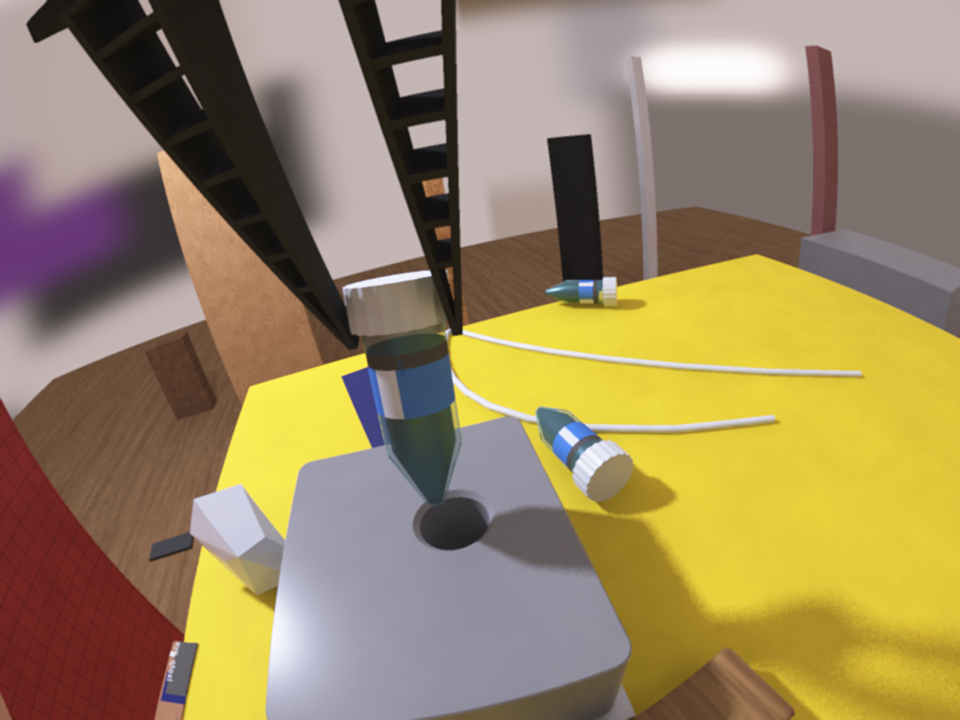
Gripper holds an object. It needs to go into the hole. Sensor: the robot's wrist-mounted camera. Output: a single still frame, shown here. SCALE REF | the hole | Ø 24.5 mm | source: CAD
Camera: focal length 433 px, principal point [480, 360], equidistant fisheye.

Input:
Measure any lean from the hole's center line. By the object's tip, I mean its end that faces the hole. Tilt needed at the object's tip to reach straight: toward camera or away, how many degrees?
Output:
Away, 10.6°
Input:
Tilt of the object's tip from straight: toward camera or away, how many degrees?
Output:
Toward, 10.6°
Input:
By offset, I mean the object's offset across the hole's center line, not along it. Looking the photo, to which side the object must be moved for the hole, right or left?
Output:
Right
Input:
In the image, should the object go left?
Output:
No
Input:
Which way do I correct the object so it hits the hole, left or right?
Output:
right
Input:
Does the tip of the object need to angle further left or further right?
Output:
Further right
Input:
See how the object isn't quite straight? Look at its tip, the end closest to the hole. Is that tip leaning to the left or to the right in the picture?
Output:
Left
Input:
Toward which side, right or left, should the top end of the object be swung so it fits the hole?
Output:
left
